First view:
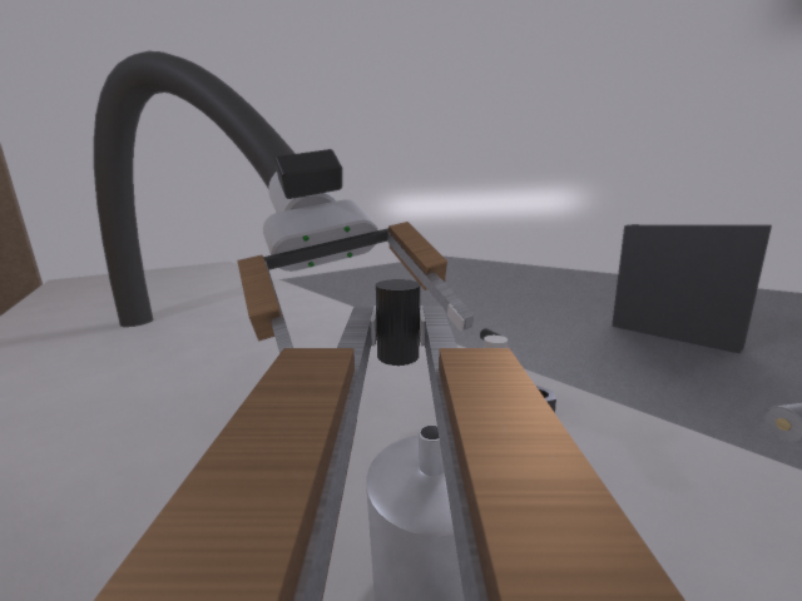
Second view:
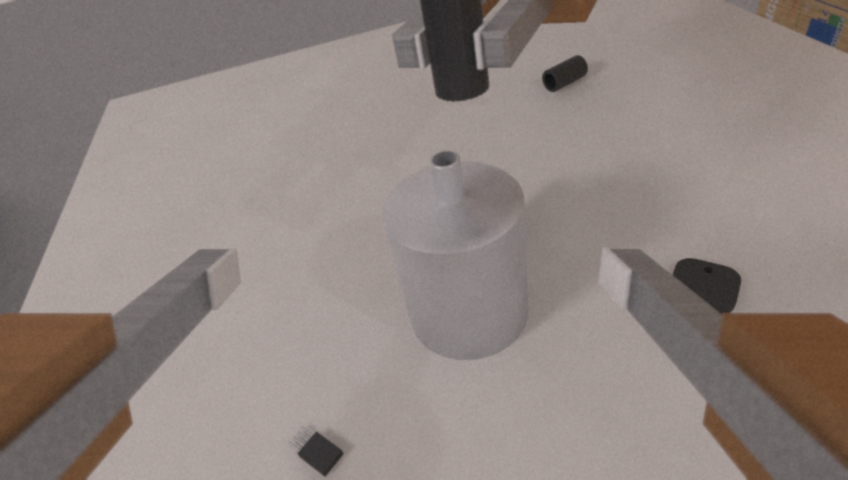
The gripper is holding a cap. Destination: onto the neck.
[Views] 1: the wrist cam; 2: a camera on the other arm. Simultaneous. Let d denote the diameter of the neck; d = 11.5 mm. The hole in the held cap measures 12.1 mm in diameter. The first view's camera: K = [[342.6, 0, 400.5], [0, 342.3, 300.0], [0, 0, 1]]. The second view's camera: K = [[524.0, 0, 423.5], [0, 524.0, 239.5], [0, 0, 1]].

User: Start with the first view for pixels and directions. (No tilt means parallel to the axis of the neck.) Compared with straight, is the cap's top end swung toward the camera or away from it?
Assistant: The top end is swung toward the camera.

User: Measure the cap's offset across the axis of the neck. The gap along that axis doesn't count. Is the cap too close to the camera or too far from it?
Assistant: Too far

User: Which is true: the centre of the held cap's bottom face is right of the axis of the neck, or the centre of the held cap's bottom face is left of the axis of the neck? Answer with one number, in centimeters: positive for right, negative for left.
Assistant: -1.30

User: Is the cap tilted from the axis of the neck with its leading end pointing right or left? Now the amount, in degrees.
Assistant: Left, 2°

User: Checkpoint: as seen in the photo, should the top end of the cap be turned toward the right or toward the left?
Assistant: left
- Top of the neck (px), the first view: (432, 432)
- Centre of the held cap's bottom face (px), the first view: (398, 355)
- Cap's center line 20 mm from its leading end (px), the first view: (398, 309)
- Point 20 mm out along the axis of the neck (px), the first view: (431, 388)
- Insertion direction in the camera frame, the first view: [0.04, 0.97, 0.25]
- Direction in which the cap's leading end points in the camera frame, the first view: [0.00, 0.95, 0.30]
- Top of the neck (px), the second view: (444, 158)
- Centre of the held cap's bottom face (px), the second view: (462, 89)
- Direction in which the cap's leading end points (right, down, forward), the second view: [0.17, 0.76, 0.62]
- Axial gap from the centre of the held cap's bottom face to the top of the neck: 3.20 cm
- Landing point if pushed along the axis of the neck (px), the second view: (472, 171)
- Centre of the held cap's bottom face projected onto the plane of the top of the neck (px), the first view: (401, 424)

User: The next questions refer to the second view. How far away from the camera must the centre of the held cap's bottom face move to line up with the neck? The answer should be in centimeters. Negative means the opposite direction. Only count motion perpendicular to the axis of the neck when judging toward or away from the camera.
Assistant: 1.07

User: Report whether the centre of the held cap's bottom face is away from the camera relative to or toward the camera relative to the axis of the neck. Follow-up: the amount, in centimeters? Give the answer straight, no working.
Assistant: Toward, 1.07 cm
